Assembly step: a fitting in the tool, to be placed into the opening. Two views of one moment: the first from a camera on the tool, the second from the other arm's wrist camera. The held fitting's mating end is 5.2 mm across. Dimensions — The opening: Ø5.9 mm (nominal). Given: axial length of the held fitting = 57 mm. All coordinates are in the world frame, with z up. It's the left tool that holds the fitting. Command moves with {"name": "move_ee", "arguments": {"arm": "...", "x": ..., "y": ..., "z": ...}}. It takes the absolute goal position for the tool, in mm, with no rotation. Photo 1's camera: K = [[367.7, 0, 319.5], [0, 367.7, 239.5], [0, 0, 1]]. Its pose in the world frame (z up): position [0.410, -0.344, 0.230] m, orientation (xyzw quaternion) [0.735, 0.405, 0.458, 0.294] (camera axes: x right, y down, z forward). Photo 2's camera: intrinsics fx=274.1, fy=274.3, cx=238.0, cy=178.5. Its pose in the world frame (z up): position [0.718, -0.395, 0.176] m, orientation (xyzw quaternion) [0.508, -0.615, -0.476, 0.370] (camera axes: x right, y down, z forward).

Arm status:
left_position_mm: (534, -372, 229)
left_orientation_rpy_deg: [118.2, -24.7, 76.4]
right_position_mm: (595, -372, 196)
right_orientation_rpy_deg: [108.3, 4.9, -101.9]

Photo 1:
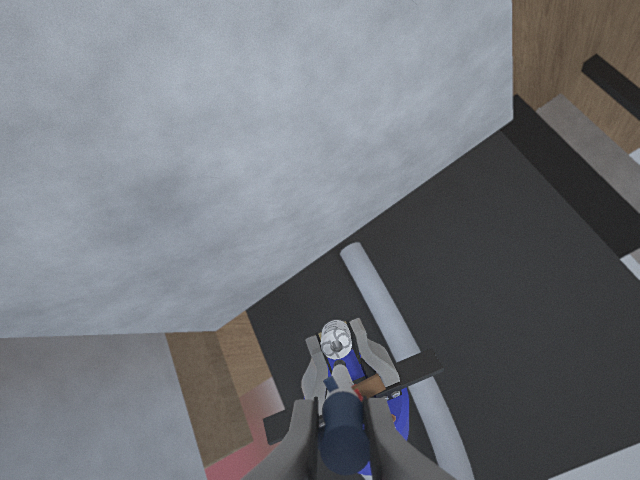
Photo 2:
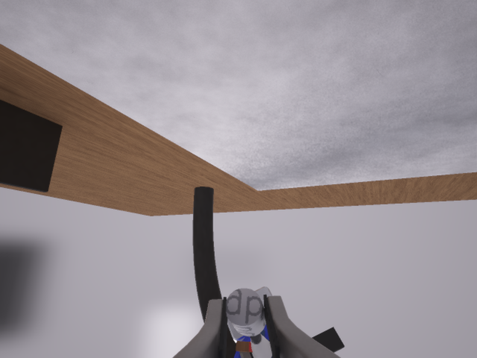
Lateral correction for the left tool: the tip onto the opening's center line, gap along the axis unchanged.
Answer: {"name": "move_ee", "arguments": {"arm": "left", "x": 534, "y": -373, "z": 228}}
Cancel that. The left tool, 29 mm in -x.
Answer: {"name": "move_ee", "arguments": {"arm": "left", "x": 505, "y": -372, "z": 229}}
